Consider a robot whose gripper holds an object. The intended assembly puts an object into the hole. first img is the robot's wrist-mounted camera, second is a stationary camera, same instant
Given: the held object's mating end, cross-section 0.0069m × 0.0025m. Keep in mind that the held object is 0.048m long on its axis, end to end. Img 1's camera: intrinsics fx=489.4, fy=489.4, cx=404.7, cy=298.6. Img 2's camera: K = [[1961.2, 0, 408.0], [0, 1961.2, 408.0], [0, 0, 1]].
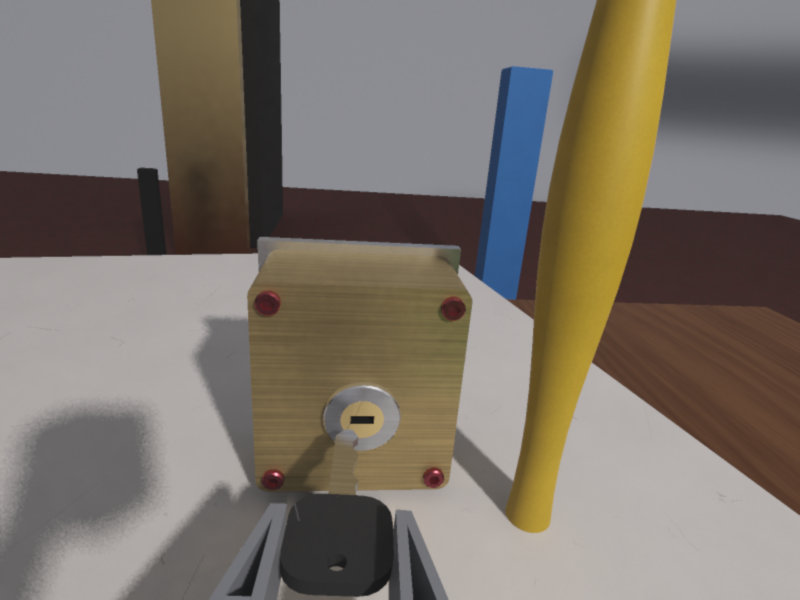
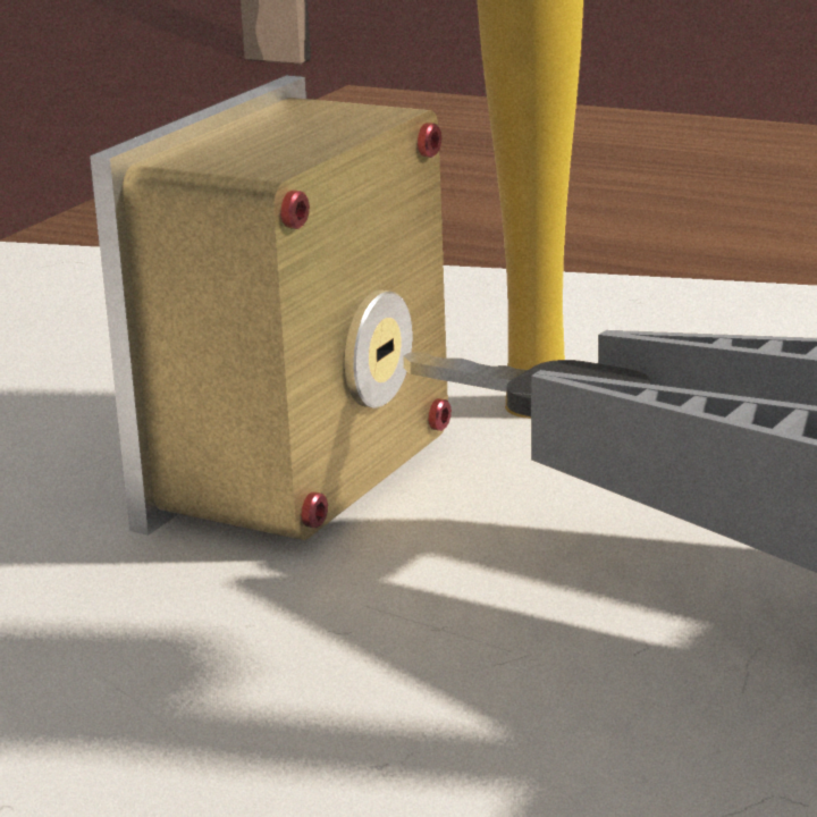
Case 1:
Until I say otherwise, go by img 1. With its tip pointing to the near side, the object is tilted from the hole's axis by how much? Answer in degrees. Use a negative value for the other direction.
0
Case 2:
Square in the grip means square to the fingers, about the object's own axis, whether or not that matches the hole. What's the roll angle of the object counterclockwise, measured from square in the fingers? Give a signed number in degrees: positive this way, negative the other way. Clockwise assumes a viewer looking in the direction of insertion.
0
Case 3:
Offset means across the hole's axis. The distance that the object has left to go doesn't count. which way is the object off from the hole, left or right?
left
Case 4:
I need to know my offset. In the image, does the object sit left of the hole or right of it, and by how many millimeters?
Left of it, 4 mm
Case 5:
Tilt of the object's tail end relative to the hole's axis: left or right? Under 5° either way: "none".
none
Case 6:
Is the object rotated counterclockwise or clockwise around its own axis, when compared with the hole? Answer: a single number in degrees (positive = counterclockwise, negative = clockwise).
-3
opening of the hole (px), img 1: (362, 419)
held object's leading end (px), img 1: (348, 433)
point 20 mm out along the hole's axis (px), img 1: (363, 465)
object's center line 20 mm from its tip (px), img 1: (344, 483)
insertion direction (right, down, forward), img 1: [-0.10, -0.36, 0.93]
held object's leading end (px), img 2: (406, 360)
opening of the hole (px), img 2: (384, 350)
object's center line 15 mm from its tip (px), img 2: (473, 372)
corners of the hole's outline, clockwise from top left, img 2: (375, 349), (393, 337), (394, 350), (376, 362)
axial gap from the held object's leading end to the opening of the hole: 7 mm
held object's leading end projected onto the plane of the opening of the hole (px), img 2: (374, 355)
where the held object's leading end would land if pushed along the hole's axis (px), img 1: (348, 418)
